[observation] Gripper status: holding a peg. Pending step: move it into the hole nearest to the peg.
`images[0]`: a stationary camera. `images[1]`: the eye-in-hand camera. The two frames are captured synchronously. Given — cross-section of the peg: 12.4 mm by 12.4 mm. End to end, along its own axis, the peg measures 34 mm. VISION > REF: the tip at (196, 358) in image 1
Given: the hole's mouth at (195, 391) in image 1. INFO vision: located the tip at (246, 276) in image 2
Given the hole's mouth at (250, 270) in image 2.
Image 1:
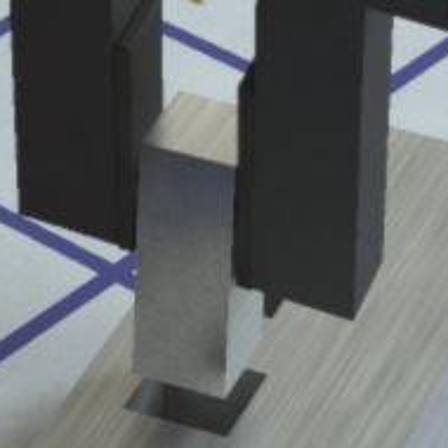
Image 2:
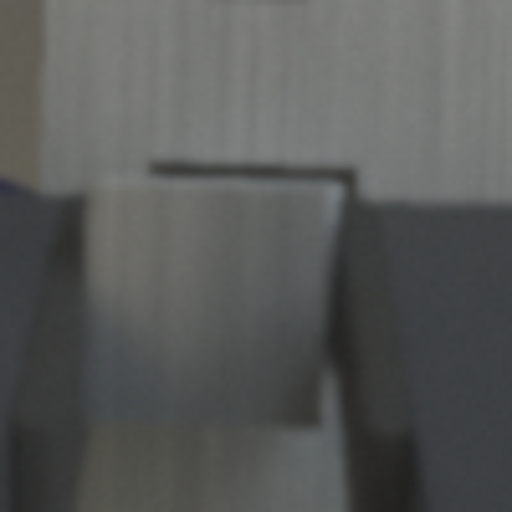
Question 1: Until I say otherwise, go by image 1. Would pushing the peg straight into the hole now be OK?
Yes. It's lined up and straight, so slide it straight in.
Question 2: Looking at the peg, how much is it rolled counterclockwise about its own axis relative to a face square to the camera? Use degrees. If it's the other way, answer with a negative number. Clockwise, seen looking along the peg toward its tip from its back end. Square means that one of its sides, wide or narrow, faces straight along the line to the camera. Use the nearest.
-21
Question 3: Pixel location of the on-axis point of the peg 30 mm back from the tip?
(205, 158)
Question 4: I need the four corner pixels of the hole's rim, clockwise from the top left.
(165, 345), (268, 374), (227, 437), (122, 408)
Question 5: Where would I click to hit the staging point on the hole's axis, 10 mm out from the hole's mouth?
(198, 326)
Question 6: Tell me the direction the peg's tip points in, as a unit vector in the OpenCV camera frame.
[-0.04, 0.89, 0.45]
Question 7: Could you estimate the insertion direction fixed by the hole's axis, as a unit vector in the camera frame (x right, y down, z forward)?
[-0.04, 0.89, 0.45]
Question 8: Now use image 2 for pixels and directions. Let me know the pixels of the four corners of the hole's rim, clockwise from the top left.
(149, 161), (359, 167), (353, 379), (142, 372)
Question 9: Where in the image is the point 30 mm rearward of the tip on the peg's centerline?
(211, 300)
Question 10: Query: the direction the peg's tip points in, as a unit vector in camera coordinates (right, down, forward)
[0.06, 0.06, 1.00]
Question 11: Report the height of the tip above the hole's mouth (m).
0.0052 m
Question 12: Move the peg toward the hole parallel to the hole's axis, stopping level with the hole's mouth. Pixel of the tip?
(250, 272)
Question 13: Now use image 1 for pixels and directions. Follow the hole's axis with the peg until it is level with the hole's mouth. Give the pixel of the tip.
(195, 392)
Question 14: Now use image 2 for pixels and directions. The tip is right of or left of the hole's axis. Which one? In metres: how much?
0.0000 m
